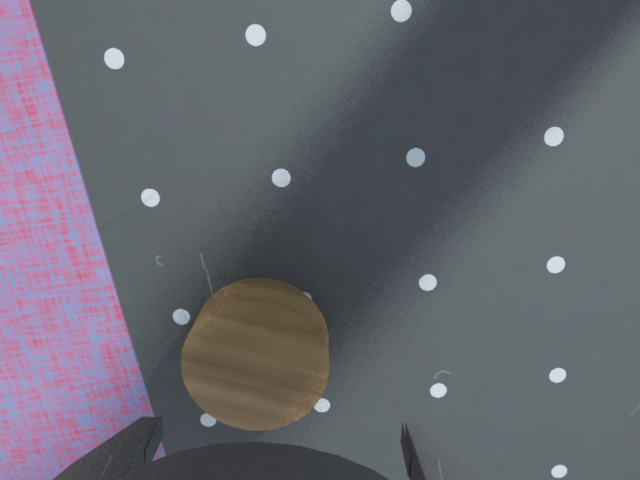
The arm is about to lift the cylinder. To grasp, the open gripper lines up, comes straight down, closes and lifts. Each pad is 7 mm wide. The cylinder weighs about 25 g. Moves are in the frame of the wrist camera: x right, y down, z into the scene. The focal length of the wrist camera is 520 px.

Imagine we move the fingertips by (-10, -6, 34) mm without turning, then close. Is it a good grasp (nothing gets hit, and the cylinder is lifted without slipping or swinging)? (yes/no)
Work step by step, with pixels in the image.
Open fingertips: (164, 377) and (361, 382)
Their height above the table: 9 mm
Way in: clear.
The fingers overlap it by 11 mm from their tips.
Width at the pads: 48 mm
Once gripped, the pads press on it about 20° from head-on.
Weight: about 25 g
Center of mass: (258, 353), 12 mm horizontally from the middle of where it's gripped
The pads can hold that.
Answer: yes
